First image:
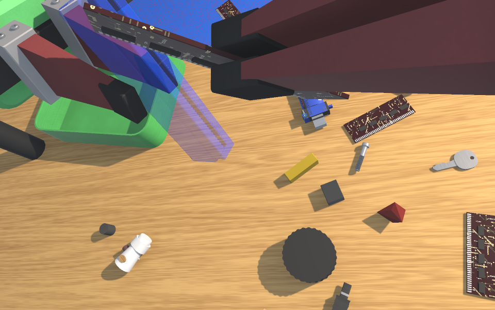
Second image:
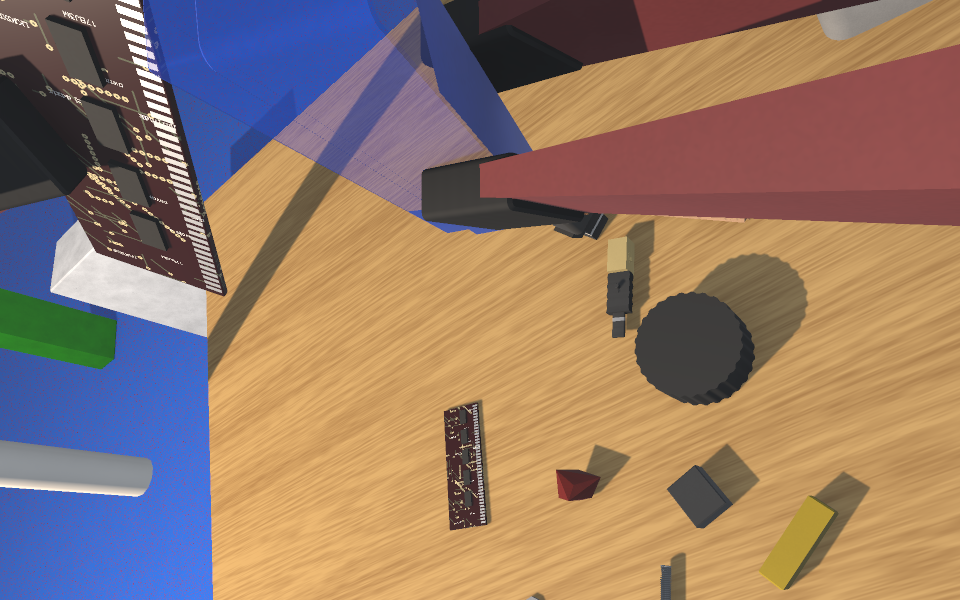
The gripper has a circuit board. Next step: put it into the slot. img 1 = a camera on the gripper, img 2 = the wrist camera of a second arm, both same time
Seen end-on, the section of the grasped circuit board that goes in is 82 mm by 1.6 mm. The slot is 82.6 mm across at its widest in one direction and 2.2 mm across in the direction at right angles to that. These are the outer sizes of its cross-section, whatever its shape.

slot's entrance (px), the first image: (177, 84)
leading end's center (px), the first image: (212, 67)
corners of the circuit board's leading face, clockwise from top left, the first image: (102, 29), (301, 94), (300, 98), (101, 33)
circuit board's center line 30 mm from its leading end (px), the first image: (237, 58)
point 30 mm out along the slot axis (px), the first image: (226, 74)
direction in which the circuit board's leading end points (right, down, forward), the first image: [-0.34, -0.16, 0.93]
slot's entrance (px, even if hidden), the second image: (356, 154)
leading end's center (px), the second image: (191, 168)
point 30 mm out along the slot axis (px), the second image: (203, 189)
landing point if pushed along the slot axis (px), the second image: (340, 133)
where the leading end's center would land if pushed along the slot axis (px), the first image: (167, 77)
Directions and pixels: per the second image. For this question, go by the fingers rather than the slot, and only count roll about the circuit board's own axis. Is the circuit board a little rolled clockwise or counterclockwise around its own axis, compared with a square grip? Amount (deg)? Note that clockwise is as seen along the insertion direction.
clockwise, 12°
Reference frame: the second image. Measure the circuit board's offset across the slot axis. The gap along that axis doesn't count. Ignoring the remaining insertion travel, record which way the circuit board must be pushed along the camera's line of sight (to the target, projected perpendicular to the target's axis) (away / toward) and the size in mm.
Away, 4.2 mm
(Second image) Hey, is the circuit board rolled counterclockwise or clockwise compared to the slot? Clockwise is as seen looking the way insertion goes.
counterclockwise
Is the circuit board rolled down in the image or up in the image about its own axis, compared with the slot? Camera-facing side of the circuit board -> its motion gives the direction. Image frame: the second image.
up
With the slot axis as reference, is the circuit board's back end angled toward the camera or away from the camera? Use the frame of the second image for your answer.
toward
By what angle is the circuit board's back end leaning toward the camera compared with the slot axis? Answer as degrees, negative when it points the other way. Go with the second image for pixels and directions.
6
